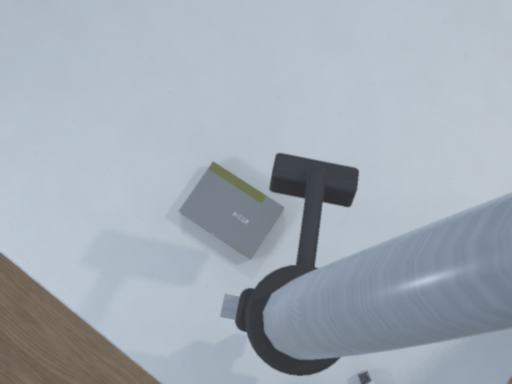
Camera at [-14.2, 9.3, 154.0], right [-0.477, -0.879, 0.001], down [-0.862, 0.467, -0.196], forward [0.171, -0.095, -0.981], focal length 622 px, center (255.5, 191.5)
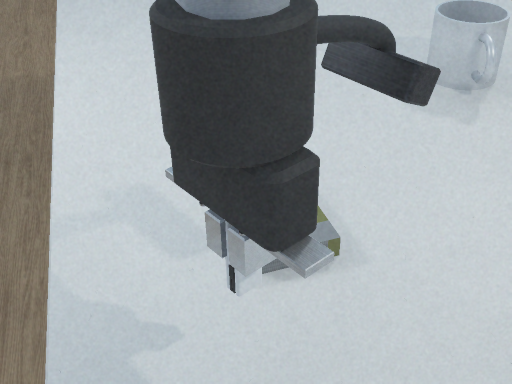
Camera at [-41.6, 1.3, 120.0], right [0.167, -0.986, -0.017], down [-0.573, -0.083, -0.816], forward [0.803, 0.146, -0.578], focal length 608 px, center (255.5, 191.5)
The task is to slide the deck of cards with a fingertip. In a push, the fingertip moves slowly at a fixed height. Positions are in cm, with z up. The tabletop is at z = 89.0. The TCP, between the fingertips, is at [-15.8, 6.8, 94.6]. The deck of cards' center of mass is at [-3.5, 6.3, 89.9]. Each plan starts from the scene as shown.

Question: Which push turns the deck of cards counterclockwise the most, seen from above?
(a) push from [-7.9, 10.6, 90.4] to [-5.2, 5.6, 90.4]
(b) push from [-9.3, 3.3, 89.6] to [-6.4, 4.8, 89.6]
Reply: (a)

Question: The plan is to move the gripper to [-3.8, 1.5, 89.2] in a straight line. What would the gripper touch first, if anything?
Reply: The deck of cards

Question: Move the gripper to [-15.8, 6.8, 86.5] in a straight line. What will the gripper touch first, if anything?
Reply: The table
